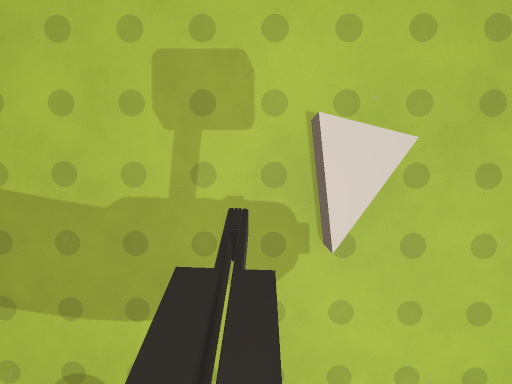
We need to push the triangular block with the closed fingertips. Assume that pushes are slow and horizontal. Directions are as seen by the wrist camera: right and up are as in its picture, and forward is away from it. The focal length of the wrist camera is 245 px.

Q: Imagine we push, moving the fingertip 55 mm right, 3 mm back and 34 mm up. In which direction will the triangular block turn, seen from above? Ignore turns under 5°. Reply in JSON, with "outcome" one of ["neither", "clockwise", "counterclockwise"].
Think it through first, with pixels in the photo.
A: The push goes from (238, 223) to (346, 157).
In the photo, it goes mostly right.
The center of mass is at (349, 169). Projected to the push's height, it's at (353, 168).
The push's line passes above the center of mass.
Pushing right, above the center of mass, turns it clockwise.
Answer: {"outcome": "clockwise"}

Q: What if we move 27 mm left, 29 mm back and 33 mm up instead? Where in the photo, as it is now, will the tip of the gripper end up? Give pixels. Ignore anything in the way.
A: (164, 149)

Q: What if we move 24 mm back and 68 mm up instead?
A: (234, 69)
